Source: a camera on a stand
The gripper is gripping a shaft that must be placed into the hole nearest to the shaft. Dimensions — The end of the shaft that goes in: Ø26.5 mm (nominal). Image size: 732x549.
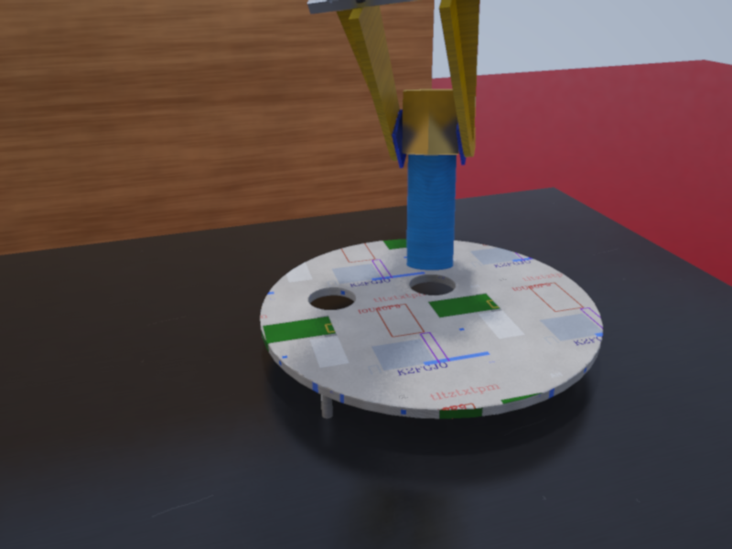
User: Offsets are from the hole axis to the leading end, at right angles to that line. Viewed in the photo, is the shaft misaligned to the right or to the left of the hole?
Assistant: Left
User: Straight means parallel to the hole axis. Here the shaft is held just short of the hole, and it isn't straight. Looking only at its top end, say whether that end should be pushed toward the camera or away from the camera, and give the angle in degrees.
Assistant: Toward the camera, 12°
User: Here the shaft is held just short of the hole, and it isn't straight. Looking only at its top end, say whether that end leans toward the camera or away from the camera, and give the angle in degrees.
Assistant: Away from the camera, 12°
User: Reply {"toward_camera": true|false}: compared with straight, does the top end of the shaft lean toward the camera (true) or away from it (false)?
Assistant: {"toward_camera": false}
